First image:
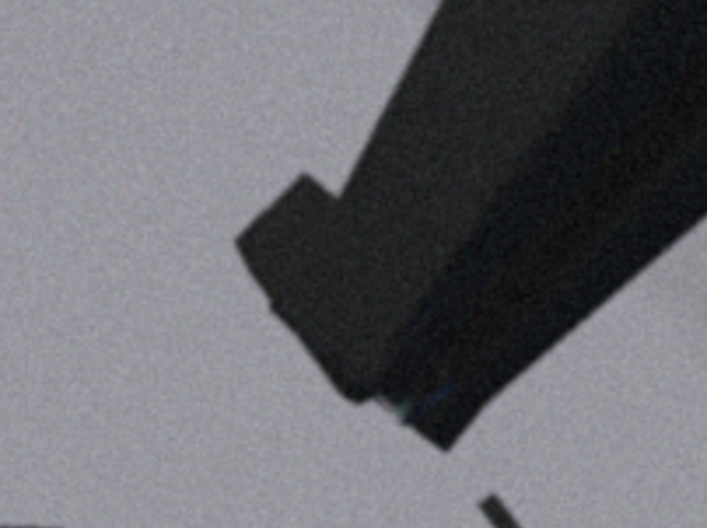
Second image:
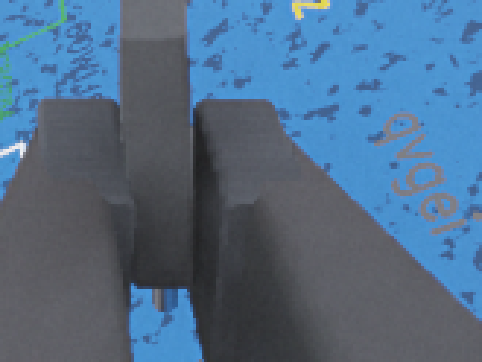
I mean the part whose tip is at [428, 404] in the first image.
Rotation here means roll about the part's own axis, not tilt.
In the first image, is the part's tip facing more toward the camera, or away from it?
toward
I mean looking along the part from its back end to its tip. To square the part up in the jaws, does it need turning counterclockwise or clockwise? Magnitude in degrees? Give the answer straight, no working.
counterclockwise, 5°
